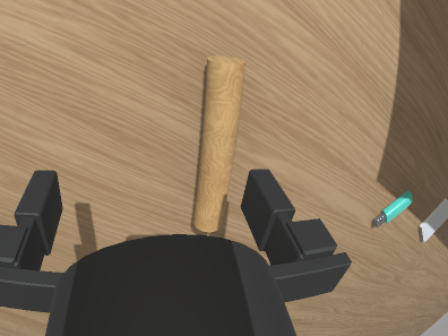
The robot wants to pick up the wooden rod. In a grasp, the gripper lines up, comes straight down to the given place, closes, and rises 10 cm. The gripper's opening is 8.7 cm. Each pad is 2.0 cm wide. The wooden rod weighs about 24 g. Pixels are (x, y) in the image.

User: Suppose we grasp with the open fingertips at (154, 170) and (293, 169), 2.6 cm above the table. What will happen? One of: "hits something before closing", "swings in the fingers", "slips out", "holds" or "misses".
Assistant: misses
